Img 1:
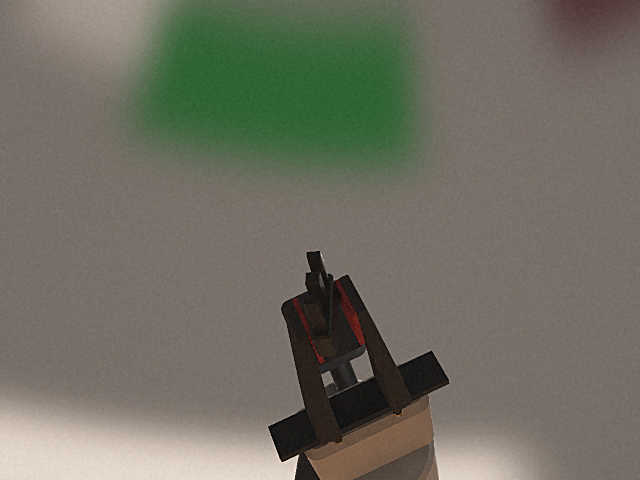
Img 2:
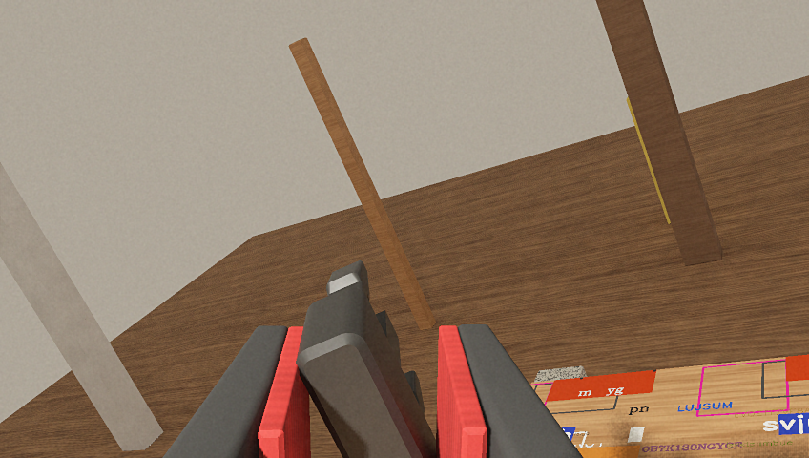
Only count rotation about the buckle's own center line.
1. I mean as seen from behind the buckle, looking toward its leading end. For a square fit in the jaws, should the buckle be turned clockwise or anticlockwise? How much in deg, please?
24° clockwise

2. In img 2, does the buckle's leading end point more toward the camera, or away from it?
away

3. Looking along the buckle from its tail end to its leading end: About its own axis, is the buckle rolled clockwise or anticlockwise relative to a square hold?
anticlockwise

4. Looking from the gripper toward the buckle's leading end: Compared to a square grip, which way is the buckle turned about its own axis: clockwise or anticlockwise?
anticlockwise
